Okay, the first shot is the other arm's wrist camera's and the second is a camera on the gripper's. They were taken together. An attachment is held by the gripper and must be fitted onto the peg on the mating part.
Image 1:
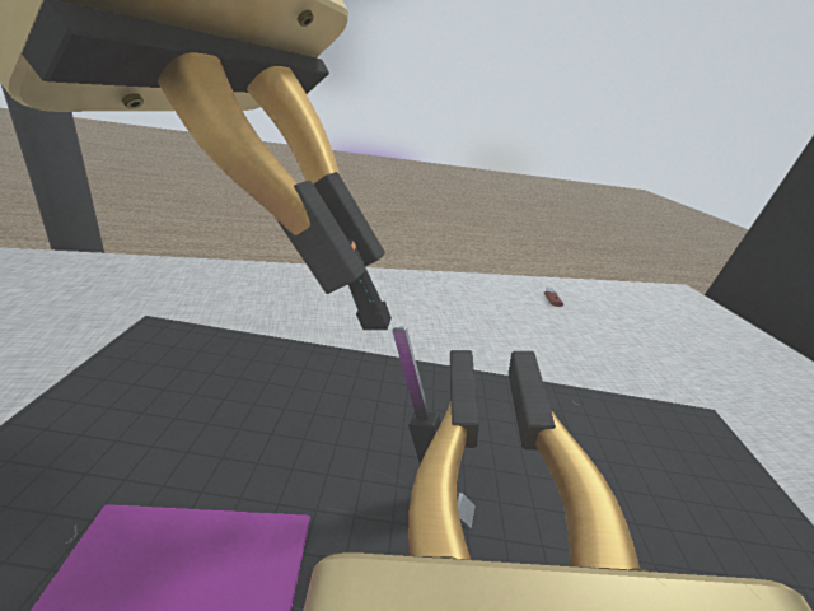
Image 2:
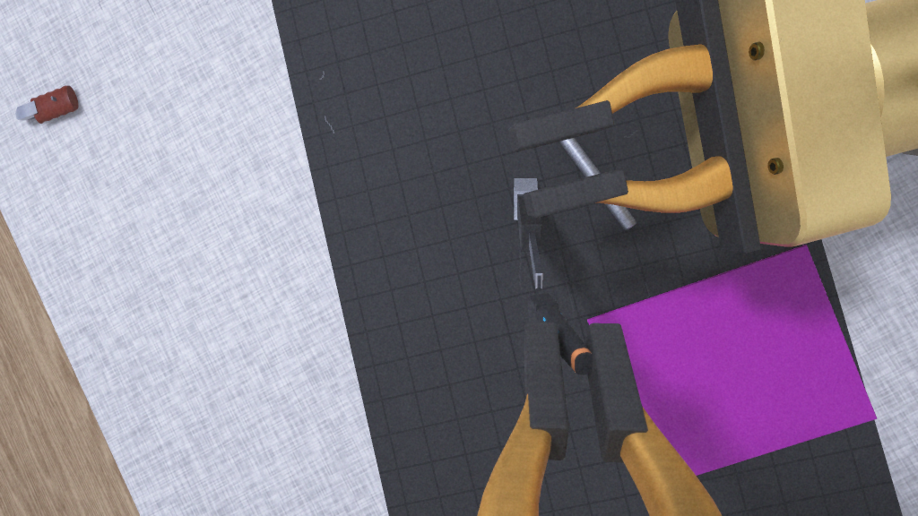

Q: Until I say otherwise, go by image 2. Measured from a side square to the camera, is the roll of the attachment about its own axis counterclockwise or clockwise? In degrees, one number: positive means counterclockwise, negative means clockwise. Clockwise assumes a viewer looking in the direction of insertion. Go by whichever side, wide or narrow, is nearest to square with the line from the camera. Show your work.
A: Across its leading end, its midline runs from (527, 310) to (548, 307)
Square to the camera, that would run from (529, 315) to (547, 301)
So it's rolled about 35° clockwise
Answer: -35
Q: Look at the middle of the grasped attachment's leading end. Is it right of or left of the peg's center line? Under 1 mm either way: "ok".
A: Left
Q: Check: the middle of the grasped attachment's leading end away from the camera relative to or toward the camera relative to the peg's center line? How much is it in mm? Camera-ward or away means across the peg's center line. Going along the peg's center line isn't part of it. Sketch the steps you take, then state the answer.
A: Image 2: leading end at (538, 308), peg at (539, 281)
Image 1: leading end at (377, 324), peg at (399, 327)
Let g be the gap along the axis, d the offset away from image 2's camera, and s the offset to the right in image 2
s ≈ -1.6 mm
In image 2 it looks 8.4 mm out along the axis: 0.39 g + 0.92 d + 0.01 s = 8.4
In image 1 it looks 3.3 mm out along the axis: 0.89 g + 0.14 d - 0.44 s = 3.3
Solving: g = 1.6 mm, d = 8.5 mm
Answer: Away, 8.5 mm
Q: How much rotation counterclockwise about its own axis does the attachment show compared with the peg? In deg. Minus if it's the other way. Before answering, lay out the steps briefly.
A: Across its leading end, its midline runs from (527, 310) to (548, 307)
Matched to the peg, that would run from (527, 309) to (548, 307)
So it's rolled about 2° counterclockwise
Answer: 2
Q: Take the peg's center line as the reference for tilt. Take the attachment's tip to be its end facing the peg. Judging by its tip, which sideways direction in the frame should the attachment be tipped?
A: Right
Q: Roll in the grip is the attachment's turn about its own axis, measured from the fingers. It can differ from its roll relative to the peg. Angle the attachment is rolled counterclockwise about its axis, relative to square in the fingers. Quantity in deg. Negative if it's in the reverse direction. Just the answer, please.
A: 3
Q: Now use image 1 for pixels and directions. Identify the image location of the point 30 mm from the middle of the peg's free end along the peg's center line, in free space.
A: (378, 251)
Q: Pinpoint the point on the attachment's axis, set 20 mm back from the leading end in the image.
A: (360, 283)
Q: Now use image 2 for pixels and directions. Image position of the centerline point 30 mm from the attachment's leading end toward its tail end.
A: (574, 352)
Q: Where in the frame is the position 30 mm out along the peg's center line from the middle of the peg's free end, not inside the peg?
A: (547, 326)
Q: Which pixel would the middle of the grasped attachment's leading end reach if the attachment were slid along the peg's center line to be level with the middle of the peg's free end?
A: (538, 306)
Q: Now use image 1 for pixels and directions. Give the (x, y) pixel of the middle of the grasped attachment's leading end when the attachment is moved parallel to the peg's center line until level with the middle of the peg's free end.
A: (378, 327)
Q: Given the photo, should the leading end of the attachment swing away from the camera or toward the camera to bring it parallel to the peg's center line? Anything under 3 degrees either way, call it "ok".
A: Toward
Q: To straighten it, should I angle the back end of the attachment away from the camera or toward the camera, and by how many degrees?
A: Away from the camera, 14 degrees
